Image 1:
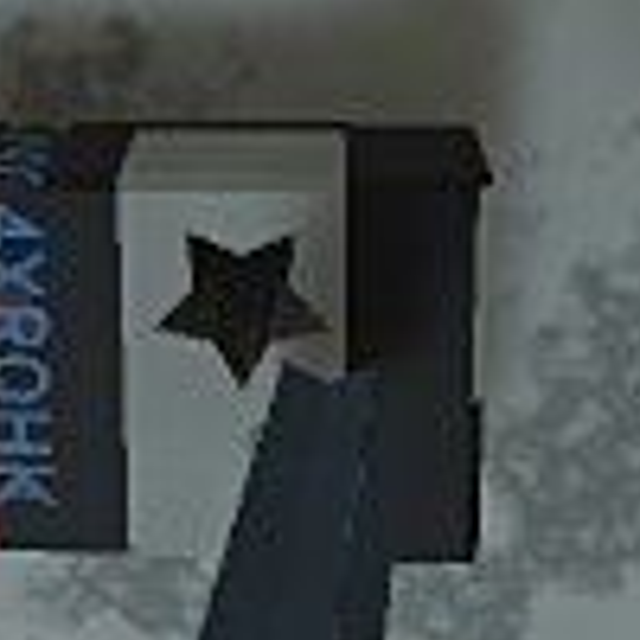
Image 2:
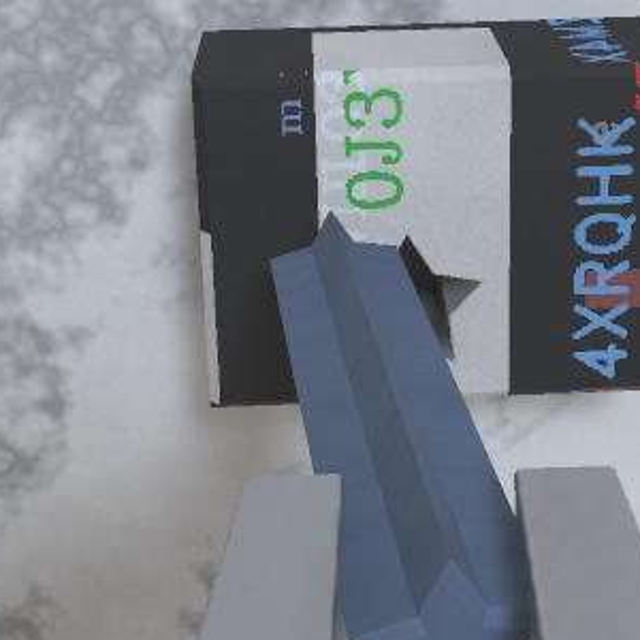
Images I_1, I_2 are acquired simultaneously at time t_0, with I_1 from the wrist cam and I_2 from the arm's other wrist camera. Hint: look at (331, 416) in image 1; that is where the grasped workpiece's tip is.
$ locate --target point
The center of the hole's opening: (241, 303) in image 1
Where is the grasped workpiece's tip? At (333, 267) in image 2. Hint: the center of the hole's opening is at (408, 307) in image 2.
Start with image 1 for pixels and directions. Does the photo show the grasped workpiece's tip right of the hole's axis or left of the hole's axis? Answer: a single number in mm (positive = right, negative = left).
10.8
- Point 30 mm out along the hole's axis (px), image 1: (228, 413)
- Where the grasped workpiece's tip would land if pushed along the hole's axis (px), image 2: (331, 242)
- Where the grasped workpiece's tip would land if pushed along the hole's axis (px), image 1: (330, 386)
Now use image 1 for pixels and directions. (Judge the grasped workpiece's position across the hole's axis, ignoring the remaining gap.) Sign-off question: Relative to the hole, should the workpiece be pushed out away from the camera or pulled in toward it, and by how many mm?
In toward the camera, 9.9 mm
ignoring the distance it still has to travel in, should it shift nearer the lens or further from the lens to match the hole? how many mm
nearer the lens, 9.9 mm
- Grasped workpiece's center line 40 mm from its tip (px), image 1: (290, 611)
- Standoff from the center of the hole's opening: 8.4 mm
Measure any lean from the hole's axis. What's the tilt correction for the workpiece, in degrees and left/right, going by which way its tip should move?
6° left
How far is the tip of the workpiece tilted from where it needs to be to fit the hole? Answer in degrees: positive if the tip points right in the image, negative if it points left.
+6°
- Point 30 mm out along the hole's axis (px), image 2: (428, 421)
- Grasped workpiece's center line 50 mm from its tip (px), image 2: (400, 480)
